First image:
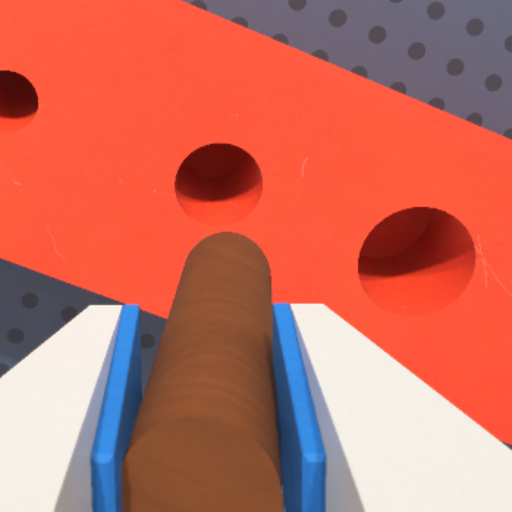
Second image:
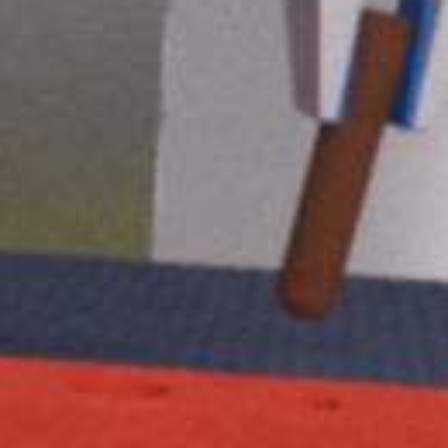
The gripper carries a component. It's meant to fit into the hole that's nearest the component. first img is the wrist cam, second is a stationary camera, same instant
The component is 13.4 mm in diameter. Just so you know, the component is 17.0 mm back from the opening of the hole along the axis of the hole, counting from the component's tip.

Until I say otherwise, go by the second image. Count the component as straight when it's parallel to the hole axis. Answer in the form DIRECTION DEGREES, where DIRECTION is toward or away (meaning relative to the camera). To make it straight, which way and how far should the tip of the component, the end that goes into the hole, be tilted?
toward 7

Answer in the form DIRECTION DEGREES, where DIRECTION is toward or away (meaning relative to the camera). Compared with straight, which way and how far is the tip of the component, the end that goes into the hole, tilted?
away 7

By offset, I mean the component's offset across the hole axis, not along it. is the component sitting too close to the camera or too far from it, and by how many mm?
too far from the camera, 6.4 mm

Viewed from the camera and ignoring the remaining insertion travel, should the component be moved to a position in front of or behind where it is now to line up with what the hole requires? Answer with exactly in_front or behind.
in_front

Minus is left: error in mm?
-2.8 mm

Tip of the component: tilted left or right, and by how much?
Left by 11°
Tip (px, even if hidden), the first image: (228, 264)
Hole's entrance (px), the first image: (218, 185)
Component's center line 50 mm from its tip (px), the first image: (210, 405)
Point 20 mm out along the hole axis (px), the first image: (229, 231)
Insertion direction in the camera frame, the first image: [-0.05, -0.23, 0.97]
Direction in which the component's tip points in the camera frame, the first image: [0.08, -0.05, 1.00]
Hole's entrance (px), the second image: (306, 402)
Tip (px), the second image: (299, 318)
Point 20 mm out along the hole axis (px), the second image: (313, 309)
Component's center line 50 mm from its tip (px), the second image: (361, 92)
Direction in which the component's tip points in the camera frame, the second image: [-0.23, 0.92, 0.33]
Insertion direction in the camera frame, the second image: [-0.05, 0.98, 0.21]
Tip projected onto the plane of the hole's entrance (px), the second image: (293, 395)
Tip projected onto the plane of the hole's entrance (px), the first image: (219, 221)
